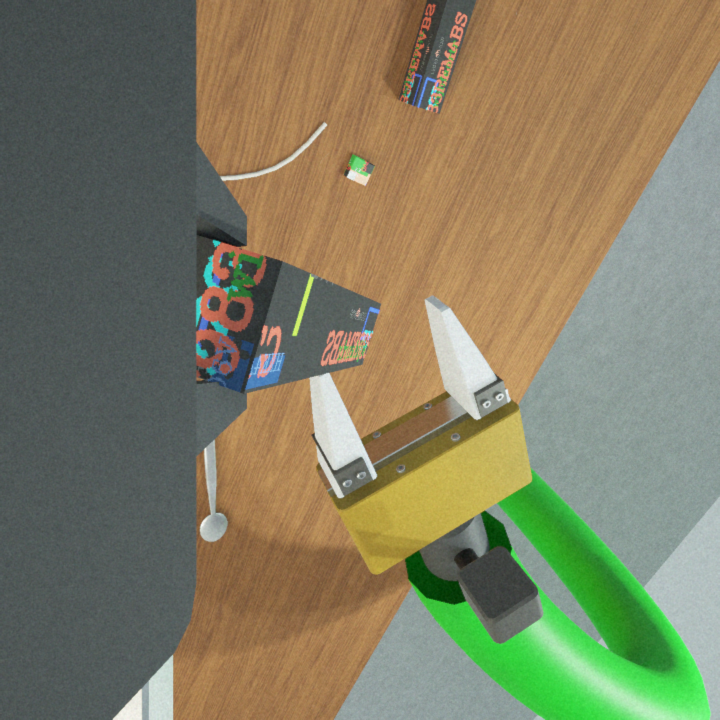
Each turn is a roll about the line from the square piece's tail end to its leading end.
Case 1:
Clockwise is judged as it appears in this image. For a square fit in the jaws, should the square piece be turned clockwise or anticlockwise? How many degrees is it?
Anticlockwise, 18°

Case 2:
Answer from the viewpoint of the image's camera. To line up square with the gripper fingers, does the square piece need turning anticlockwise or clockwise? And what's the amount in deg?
Anticlockwise, 18°
